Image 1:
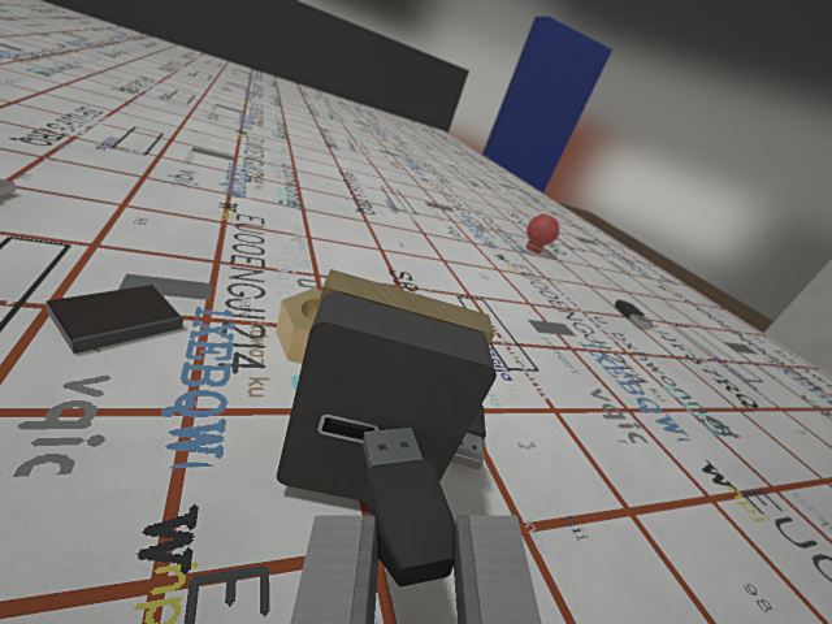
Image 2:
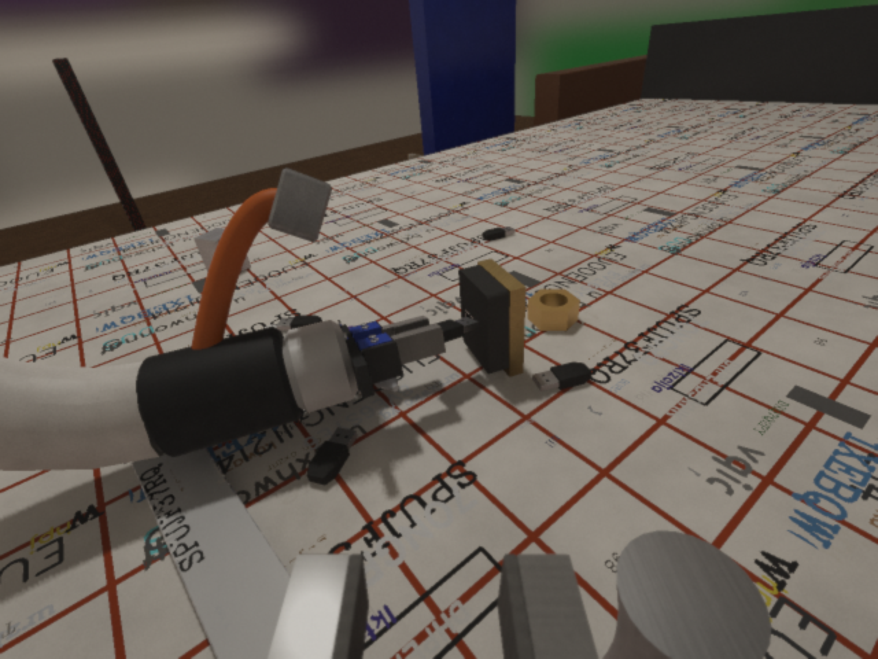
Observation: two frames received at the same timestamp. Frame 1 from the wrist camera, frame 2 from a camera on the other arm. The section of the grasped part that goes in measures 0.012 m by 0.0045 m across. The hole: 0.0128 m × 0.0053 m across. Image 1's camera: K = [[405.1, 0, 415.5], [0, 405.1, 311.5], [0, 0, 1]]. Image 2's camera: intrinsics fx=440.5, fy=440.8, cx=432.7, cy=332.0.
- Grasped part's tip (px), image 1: (387, 435)
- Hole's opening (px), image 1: (348, 429)
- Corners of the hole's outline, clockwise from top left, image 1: (325, 416), (375, 428), (370, 442), (321, 431)
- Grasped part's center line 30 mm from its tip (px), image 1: (420, 551)
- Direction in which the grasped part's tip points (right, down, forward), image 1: [-0.27, -0.46, 0.85]
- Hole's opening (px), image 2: (469, 318)
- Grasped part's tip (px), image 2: (472, 322)
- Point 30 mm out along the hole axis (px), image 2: (425, 330)
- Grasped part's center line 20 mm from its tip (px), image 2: (446, 330)
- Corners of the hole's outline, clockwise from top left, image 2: (465, 310), (473, 319), (473, 326), (465, 317)
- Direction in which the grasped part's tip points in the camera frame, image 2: [0.83, -0.27, 0.48]
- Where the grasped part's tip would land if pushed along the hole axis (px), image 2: (475, 321)
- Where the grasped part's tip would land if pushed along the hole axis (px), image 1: (387, 430)

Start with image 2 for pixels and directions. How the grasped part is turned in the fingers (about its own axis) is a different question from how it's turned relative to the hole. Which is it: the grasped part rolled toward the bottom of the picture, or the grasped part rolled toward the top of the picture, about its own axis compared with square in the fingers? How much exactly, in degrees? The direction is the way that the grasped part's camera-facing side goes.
Down, 8°

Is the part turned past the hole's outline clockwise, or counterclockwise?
counterclockwise

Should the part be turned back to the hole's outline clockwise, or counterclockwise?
clockwise

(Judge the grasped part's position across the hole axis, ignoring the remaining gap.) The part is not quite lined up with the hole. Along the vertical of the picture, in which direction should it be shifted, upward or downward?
Upward

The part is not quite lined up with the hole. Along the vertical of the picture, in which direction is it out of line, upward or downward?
Downward

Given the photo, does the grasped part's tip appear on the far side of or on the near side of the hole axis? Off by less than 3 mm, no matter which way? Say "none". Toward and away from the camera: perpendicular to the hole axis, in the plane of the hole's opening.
Near side

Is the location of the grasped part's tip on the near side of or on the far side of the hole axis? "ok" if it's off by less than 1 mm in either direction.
Near side

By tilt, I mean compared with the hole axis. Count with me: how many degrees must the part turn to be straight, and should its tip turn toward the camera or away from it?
15 degrees, toward the camera.

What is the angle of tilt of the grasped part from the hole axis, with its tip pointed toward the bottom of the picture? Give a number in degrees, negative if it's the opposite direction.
-2
